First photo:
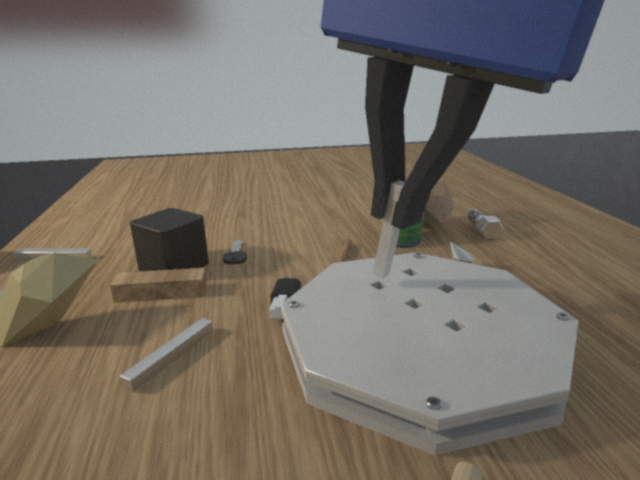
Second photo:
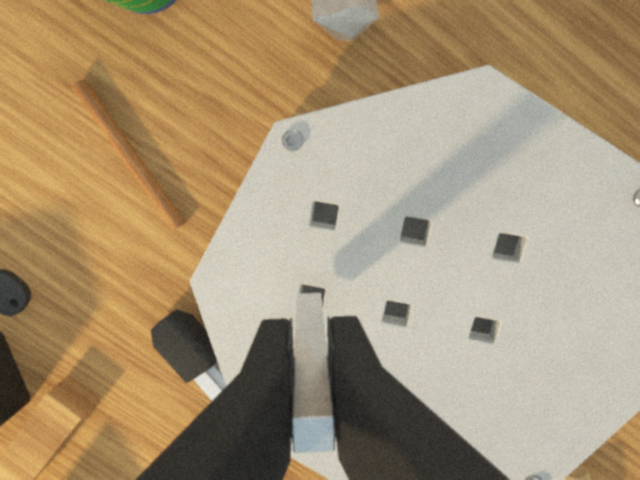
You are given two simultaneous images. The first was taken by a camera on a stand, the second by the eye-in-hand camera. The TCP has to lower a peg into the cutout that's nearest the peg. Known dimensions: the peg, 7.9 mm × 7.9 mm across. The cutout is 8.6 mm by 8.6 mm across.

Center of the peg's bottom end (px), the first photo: [380, 274]
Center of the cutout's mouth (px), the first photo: [379, 284]
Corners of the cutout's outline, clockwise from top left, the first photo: [369, 284], [379, 280], [388, 285], [378, 289]
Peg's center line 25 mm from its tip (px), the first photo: [388, 239]
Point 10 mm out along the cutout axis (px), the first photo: [379, 270]
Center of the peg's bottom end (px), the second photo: [309, 304]
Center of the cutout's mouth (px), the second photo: [311, 297]
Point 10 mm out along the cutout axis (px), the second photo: [307, 311]
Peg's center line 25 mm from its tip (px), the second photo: [310, 341]
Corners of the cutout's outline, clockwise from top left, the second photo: [301, 284], [325, 288], [322, 311], [297, 306]
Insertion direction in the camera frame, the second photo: [0.12, -0.29, 0.95]
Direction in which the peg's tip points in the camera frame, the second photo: [-0.04, -0.25, 0.97]
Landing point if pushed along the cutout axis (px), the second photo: [312, 295]
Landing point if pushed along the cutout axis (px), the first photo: [380, 284]
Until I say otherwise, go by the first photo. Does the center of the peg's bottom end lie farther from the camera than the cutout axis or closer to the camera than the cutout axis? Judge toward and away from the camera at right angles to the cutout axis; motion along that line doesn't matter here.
Farther
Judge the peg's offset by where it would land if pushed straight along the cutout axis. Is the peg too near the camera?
No
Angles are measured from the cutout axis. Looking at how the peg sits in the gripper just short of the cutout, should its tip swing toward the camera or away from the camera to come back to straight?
Its tip should swing 4° toward the camera.
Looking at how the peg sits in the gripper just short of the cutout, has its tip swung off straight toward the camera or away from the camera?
Its tip has swung 4° away from the camera.
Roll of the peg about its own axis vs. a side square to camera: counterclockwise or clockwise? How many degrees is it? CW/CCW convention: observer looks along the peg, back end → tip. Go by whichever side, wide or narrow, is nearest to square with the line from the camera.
Can't tell exactly from this view: somewhere between 62° clockwise and 25° clockwise. A closer look or another angle would help.
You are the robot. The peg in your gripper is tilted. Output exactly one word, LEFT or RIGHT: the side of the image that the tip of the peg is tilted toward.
LEFT
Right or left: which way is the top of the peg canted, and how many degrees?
Right, 9 degrees
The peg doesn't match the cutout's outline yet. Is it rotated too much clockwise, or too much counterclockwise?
It's rotated too much counterclockwise.
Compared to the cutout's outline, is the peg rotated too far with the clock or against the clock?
against
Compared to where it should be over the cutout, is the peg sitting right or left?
right
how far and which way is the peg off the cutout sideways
0.8 mm right
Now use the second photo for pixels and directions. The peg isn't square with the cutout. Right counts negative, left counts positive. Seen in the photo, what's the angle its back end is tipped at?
-8°
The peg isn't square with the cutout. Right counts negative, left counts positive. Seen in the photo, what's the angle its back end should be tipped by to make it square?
8°
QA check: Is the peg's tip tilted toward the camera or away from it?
The tip is tilted 5° away from the camera.
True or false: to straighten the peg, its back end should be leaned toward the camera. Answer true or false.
false
